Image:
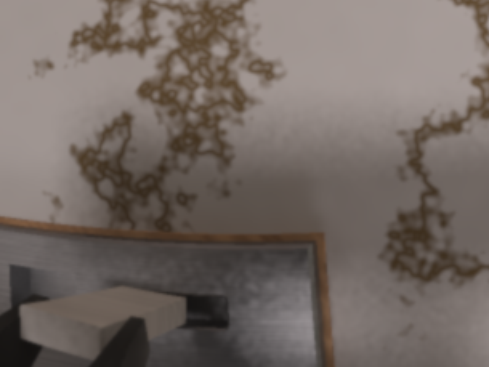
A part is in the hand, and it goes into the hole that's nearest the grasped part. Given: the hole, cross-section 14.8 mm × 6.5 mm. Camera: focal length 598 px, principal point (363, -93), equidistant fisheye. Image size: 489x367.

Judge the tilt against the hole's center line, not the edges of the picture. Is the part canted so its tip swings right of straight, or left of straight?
Right
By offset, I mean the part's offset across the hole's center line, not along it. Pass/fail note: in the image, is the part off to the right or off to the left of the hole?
Off to the left
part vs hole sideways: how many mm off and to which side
7 mm, left
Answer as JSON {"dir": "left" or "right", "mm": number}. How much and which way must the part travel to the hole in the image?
{"dir": "right", "mm": 7}
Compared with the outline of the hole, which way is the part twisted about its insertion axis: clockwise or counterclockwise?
It's twisted clockwise.
